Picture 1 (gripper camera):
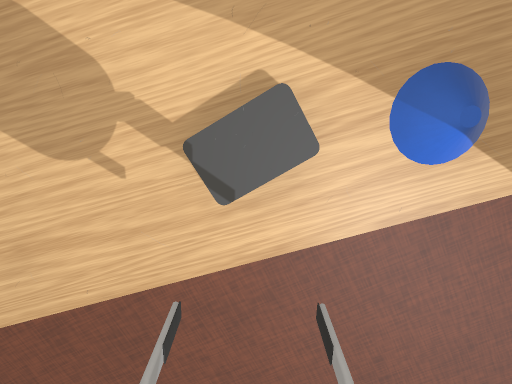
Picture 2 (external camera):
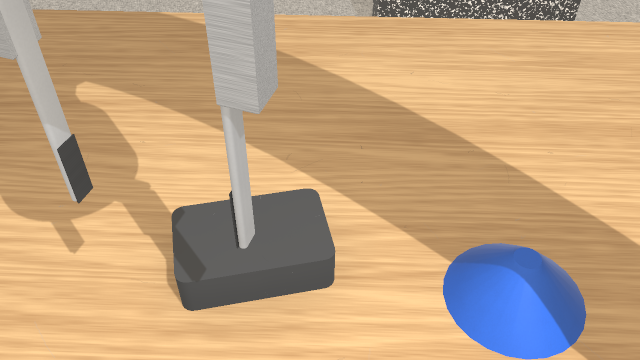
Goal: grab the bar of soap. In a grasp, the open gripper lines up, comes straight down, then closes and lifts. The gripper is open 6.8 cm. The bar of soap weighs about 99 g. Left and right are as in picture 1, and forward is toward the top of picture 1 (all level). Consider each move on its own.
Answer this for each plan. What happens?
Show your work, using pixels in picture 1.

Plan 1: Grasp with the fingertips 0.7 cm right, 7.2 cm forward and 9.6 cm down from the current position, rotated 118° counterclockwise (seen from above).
Open fingertips: (238, 101) and (278, 182)
Their height above the table: 1.4 cm
Way in: clear.
The fingers overlap it by 1.2 cm from their tips.
Width at the pads: 5.6 cm
Once gripped, the pads press on it head-on.
Weight: about 99 g
Center of mass: (251, 145), 0.6 cm horizontally from the middle of where it's gripped
The pads can hold that.
Answer: It's held firmly, and lifts cleanly.

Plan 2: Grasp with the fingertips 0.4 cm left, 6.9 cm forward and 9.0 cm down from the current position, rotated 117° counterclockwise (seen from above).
Open fingertips: (223, 105) and (263, 189)
Their height above the table: 1.9 cm
Way in: clear.
The fingers overlap it by 0.6 cm from their tips.
Width at the pads: 5.6 cm
Once gripped, the pads press on it about 5° from head-on.
Weight: about 99 g
Center of mass: (251, 145), 0.6 cm horizontally from the middle of where it's gripped
The pads can hold that.
Answer: It's held firmly, and lifts cleanly.

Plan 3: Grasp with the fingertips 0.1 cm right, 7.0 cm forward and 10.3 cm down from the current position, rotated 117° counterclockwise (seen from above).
Open fingertips: (231, 104) and (269, 183)
Their height above the table: 0.7 cm
Way in: clear.
The fingers overlap it by 1.8 cm from their tips.
Width at the pads: 5.6 cm
Once gripped, the pads press on it about 5° from head-on.
Weight: about 99 g
Center of mass: (251, 145), 0.1 cm horizontally from the middle of where it's gripped
The pads can hold that.
Answer: It's held firmly, and lifts cleanly.

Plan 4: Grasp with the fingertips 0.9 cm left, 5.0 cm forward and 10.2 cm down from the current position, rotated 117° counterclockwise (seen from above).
Open fingertips: (219, 132) and (257, 208)
Their height above the table: 0.8 cm
Way in: a finger hits the bar of soap at (221, 130).
Answer: A finger hits the bar of soap on the way in.

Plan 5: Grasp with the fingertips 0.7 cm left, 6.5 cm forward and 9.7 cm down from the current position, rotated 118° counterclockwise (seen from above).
Open fingertips: (219, 111) and (261, 191)
Their height above the table: 1.3 cm
Way in: clear.
The fingers overlap it by 1.2 cm from their tips.
Width at the pads: 5.6 cm
Once gripped, the pads press on it head-on.
Weight: about 99 g
Center of mass: (251, 145), 1.0 cm horizontally from the middle of where it's gripped
The pads can hold that.
Answer: It's held firmly, and lifts cleanly.

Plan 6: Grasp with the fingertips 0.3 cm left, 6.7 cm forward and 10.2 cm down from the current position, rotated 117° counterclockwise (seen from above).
Open fingertips: (226, 109) and (264, 188)
Their height above the table: 0.8 cm
Way in: clear.
The fingers overlap it by 1.8 cm from their tips.
Width at the pads: 5.6 cm
Once gripped, the pads press on it about 5° from head-on.
Weight: about 99 g
Center of mass: (251, 145), 0.6 cm horizontally from the middle of where it's gripped
The pads can hold that.
Answer: It's held firmly, and lifts cleanly.

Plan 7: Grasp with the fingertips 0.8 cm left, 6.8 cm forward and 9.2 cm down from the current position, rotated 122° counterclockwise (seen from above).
Open fingertips: (215, 109) and (262, 188)
Their height above the table: 1.8 cm
Way in: clear.
The fingers overlap it by 0.8 cm from their tips.
Width at the pads: 5.5 cm
Once gripped, the pads press on it head-on.
Weight: about 99 g
Center of mass: (251, 145), 0.9 cm horizontally from the middle of where it's gripped
The pads can hold that.
Answer: It's held firmly, and lifts cleanly.
